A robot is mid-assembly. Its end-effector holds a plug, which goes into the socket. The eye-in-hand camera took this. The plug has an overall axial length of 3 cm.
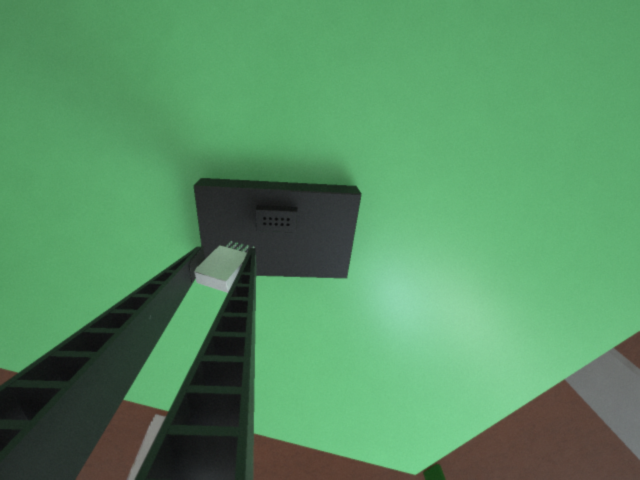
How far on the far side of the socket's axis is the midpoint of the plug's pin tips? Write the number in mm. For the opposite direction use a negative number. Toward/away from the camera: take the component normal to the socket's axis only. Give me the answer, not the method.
13.2
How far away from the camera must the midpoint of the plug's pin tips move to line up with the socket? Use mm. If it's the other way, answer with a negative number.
-13.2
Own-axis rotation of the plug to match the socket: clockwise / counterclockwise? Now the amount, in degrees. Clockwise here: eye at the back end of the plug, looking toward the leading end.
1.3 degrees clockwise
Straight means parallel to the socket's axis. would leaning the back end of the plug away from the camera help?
no
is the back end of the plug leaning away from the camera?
yes
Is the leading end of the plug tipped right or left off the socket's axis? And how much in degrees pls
20.0 degrees right
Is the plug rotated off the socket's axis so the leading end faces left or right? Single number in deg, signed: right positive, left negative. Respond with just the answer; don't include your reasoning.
20.0
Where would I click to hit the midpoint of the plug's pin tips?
(242, 247)
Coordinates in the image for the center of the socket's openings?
(276, 221)
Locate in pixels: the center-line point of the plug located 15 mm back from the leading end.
(227, 263)
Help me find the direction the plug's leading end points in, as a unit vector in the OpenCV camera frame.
[0.35, -0.55, 0.76]
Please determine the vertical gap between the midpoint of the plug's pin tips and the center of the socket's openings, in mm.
14.3
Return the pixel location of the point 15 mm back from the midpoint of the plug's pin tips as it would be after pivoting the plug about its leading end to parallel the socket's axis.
(238, 261)
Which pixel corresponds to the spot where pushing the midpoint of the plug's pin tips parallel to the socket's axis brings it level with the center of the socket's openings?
(246, 235)
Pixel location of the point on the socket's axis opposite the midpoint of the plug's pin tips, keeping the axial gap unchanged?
(274, 232)
